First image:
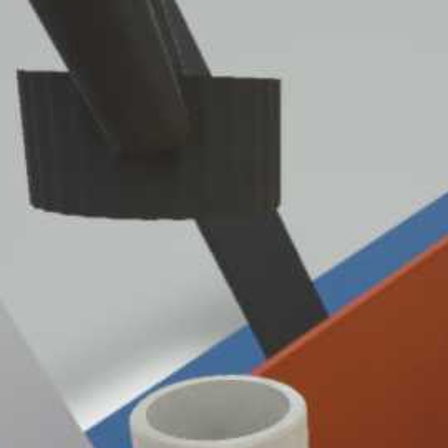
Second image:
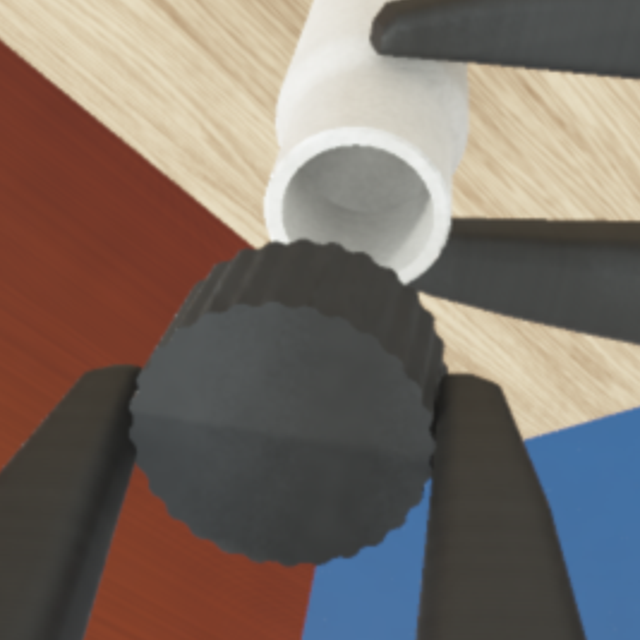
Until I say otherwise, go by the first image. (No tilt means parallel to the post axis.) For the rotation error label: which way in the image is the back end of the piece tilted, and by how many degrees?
Right, 3°
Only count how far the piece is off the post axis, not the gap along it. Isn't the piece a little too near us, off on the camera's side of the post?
No
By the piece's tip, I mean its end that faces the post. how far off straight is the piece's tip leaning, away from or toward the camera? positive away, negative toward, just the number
-4°
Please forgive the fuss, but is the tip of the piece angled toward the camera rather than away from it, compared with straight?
Yes
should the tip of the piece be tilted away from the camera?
yes
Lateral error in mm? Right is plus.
-4.3 mm
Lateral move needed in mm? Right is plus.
4.3 mm
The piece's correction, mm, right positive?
4.3 mm
